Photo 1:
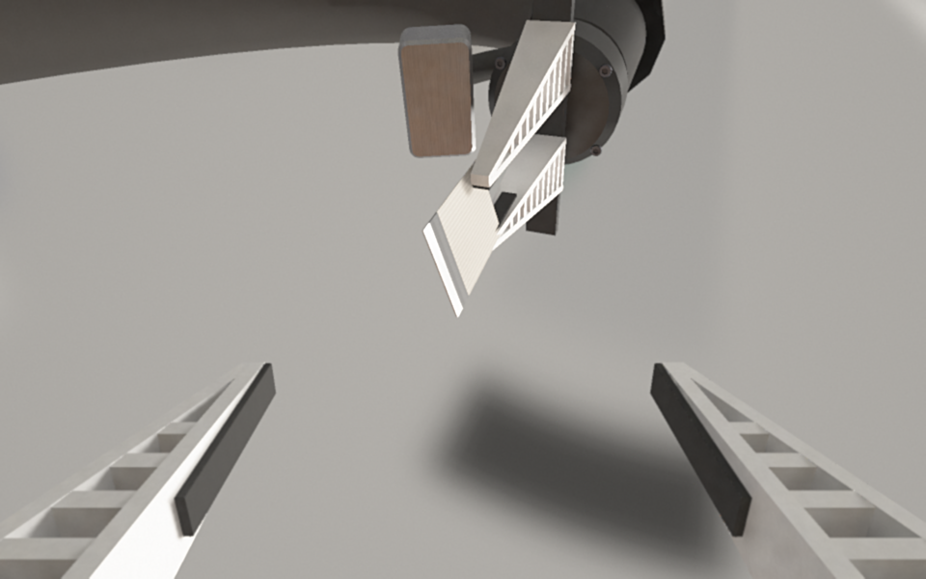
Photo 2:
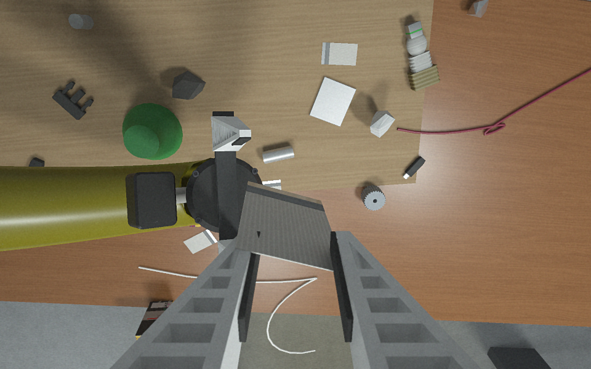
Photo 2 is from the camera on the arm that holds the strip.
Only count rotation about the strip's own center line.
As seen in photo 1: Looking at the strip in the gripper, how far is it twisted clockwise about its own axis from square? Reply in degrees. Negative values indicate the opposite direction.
-17

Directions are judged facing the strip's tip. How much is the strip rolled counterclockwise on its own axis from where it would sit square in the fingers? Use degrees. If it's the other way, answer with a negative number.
17
